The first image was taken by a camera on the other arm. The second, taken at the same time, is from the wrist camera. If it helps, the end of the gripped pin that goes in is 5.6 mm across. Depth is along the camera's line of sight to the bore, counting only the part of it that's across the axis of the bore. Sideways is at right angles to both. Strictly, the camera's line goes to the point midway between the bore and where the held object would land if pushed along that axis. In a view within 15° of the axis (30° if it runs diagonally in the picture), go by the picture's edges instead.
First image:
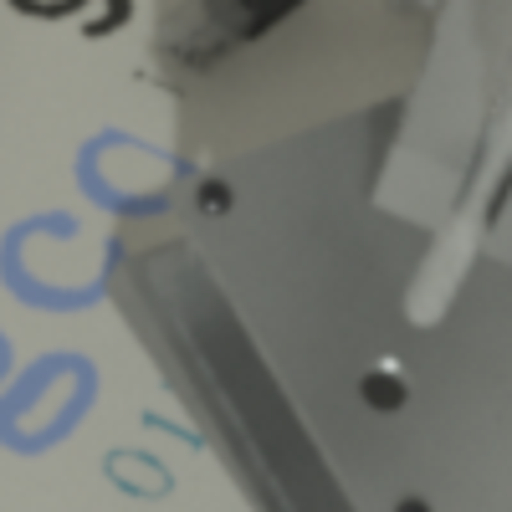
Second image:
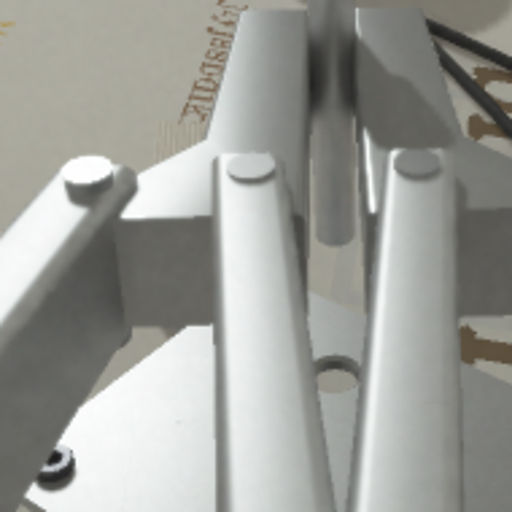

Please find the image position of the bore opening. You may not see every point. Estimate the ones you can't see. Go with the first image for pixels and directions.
x=386, y=386

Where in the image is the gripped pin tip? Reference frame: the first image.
x=422, y=308

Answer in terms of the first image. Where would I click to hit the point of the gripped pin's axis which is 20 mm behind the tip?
x=470, y=212

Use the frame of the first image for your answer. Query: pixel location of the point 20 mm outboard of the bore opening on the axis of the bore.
x=421, y=318

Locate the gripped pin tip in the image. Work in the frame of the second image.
x=335, y=232

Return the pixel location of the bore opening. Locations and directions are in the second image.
x=334, y=373

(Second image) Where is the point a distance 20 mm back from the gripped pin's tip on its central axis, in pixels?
x=333, y=116

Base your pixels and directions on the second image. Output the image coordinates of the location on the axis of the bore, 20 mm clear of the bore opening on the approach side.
x=331, y=263

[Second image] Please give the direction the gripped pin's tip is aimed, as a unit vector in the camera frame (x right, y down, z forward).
[-0.02, 0.82, 0.58]

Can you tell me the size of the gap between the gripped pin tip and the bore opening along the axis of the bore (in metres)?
0.024

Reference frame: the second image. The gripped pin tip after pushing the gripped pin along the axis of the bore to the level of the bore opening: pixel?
x=338, y=368

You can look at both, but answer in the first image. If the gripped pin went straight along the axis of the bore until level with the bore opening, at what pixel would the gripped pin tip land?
x=379, y=391

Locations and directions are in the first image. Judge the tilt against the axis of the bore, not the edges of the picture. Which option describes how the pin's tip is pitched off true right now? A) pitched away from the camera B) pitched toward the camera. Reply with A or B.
B

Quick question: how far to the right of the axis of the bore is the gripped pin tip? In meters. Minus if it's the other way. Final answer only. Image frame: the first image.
-0.001

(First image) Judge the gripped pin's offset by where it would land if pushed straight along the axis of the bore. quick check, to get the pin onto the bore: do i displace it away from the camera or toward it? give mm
away from the camera, 1 mm

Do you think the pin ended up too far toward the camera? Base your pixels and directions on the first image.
Yes

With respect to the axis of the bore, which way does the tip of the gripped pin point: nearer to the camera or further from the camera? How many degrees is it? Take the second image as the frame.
7° further
